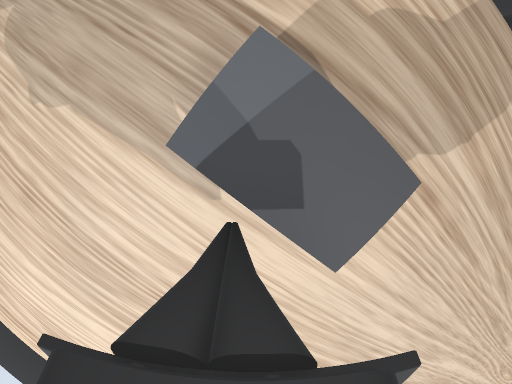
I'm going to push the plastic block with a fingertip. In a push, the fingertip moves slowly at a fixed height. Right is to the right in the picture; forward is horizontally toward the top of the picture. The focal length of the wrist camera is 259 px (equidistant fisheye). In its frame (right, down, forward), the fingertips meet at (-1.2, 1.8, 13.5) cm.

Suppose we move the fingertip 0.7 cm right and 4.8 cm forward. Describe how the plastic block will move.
It slides, and turns clockwise by about 25° (seen from above).

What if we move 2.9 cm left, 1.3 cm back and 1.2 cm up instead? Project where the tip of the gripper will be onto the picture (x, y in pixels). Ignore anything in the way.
(177, 256)

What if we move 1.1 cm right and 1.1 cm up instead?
(252, 236)
